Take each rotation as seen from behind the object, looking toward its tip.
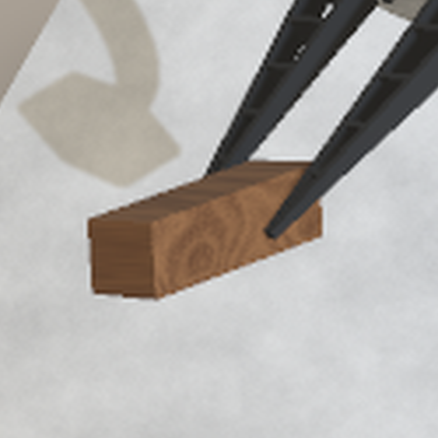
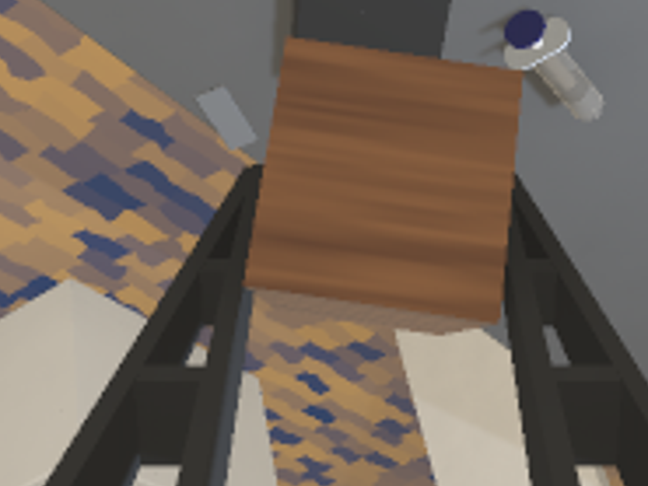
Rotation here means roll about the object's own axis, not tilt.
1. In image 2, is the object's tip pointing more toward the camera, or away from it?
away
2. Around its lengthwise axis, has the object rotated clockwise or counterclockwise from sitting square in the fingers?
clockwise
